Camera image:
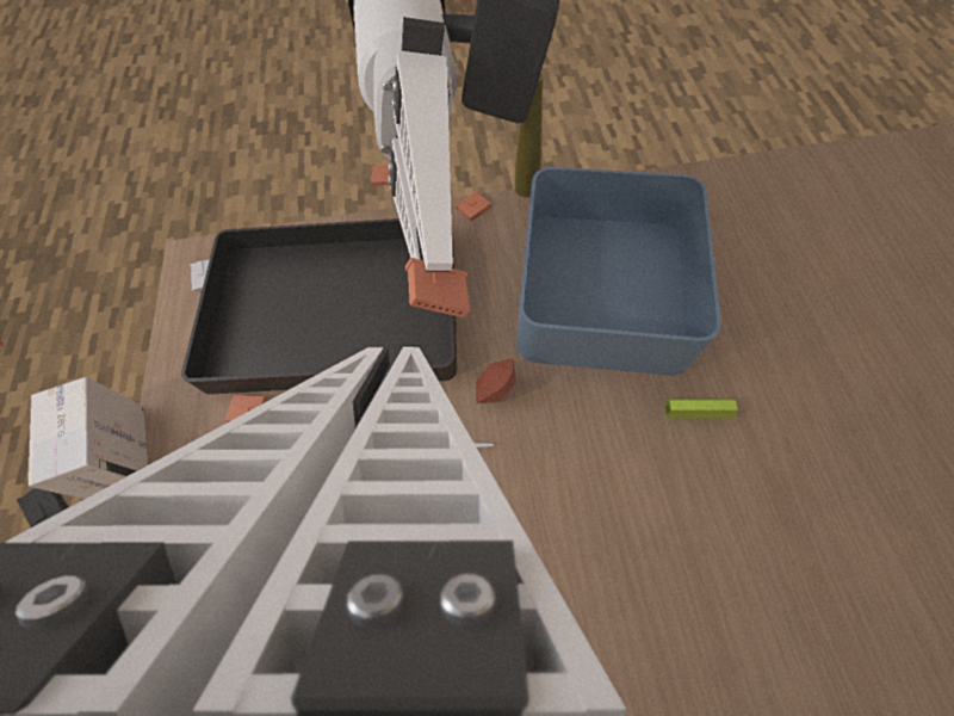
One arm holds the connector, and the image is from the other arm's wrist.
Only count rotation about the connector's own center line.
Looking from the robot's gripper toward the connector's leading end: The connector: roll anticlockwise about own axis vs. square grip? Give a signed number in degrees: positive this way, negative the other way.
18
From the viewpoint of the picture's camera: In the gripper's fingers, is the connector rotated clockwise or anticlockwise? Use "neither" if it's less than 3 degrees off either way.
clockwise
